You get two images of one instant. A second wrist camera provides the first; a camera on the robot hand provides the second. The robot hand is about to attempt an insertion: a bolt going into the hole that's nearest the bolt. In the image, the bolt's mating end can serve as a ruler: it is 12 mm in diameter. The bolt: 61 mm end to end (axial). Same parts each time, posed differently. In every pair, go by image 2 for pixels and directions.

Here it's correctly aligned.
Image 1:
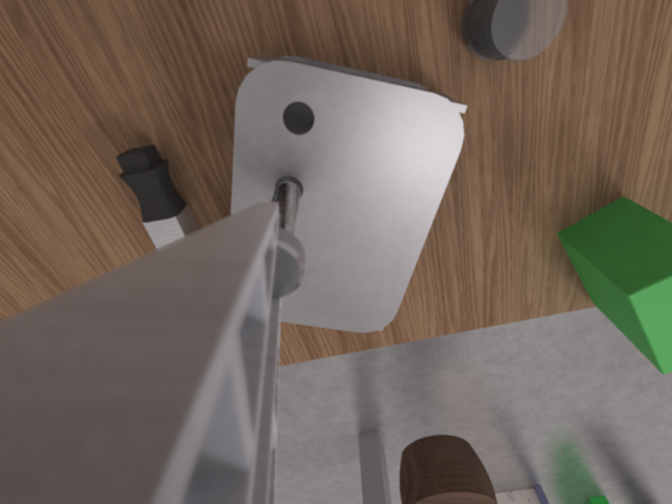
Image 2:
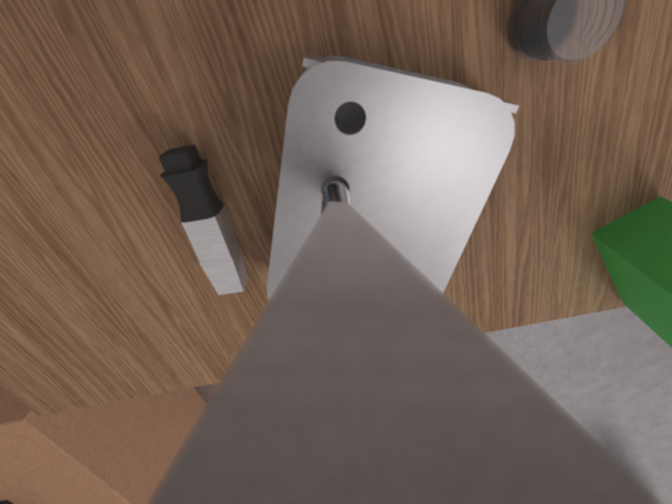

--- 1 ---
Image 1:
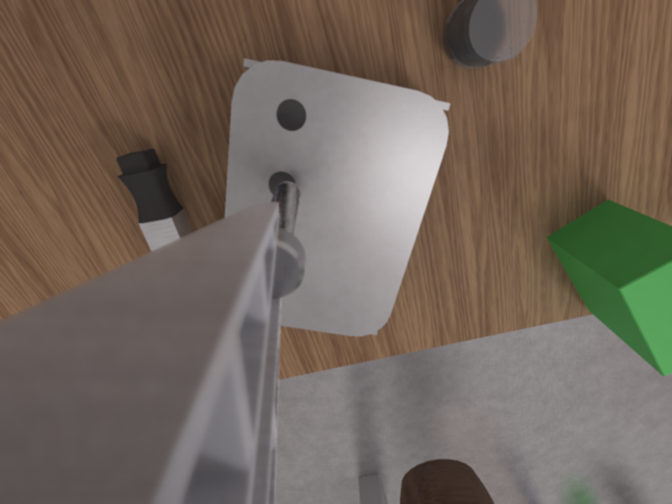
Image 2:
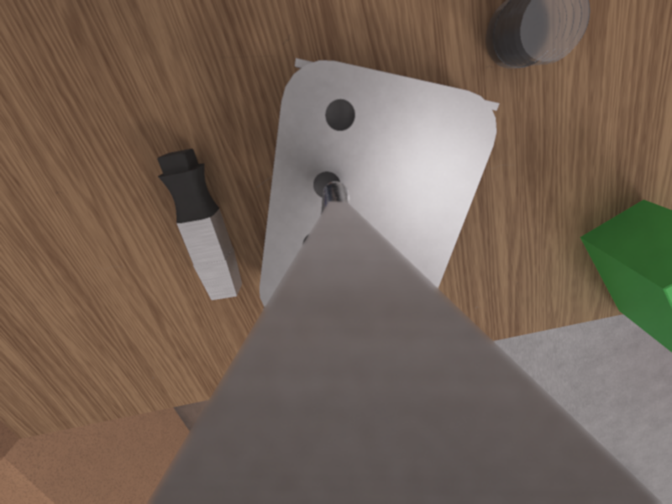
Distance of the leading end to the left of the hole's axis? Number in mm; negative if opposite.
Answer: -3.9
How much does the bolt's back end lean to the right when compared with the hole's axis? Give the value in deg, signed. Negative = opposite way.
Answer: 0
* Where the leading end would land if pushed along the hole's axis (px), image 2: (335, 186)
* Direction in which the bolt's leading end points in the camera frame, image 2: [0.00, -0.53, 0.85]

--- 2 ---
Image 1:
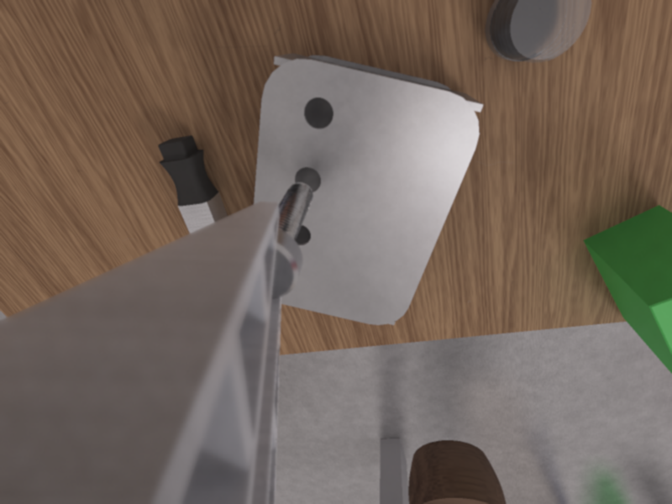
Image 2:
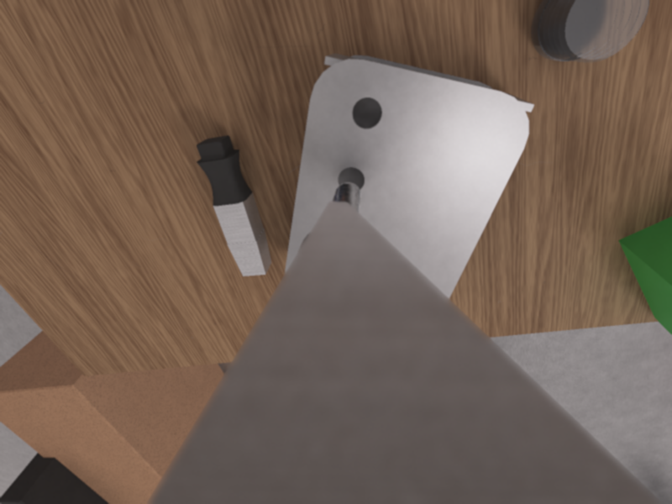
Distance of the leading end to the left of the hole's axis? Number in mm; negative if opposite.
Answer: 0.0
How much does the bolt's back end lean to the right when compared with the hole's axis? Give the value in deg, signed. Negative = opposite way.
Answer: 0
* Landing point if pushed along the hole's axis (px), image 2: (351, 180)
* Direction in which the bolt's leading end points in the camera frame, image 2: [0.12, -0.52, 0.84]
